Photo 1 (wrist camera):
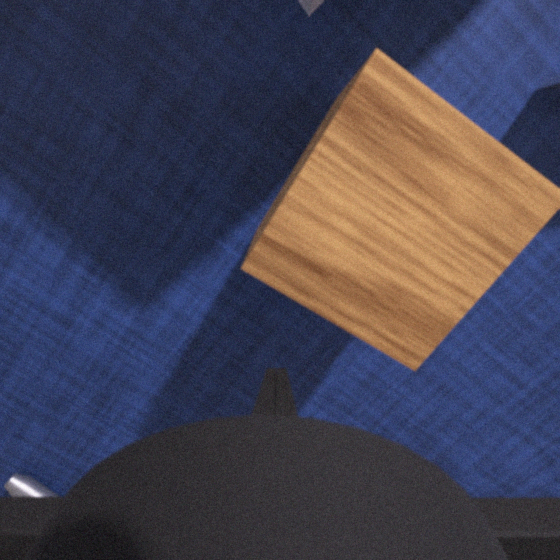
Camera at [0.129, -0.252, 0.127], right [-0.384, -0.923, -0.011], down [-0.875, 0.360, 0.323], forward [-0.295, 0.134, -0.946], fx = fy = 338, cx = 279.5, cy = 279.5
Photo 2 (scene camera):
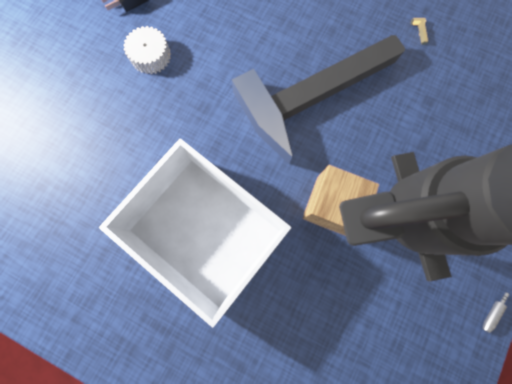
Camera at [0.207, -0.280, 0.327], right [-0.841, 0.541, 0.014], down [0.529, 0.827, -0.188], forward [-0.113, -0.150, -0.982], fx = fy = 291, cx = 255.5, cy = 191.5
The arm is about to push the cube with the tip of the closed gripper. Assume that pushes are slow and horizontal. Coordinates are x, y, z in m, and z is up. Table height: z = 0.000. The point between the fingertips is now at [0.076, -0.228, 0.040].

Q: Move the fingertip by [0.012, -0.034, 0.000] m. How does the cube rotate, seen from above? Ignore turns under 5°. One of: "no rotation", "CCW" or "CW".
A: CCW

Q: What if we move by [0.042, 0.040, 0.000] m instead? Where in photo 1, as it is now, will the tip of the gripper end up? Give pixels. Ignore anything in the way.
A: [85, 298]

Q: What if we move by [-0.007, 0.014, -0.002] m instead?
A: [244, 401]

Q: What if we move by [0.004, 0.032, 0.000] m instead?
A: [175, 397]

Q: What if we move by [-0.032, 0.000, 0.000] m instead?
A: [315, 452]
